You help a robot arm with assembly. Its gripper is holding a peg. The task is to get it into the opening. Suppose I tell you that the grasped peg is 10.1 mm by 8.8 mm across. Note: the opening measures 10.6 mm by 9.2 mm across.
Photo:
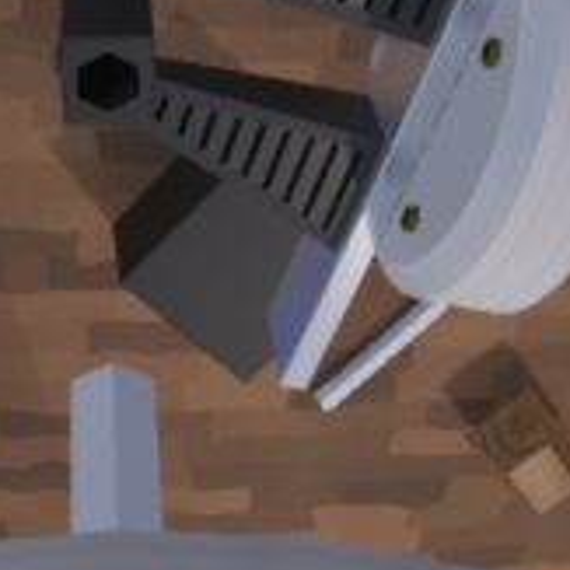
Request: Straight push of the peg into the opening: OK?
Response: Yes. It's lined up and straight, so push it straight in.

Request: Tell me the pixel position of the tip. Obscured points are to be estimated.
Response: (113, 393)

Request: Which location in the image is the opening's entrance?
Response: (108, 82)

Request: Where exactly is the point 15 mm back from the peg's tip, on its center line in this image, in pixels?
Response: (115, 499)

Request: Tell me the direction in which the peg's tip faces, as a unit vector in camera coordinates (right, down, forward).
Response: [-0.03, -0.62, 0.78]

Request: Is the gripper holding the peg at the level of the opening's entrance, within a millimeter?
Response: no

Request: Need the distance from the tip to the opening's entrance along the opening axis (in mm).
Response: 64.0 mm

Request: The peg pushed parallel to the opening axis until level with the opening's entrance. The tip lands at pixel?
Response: (106, 81)
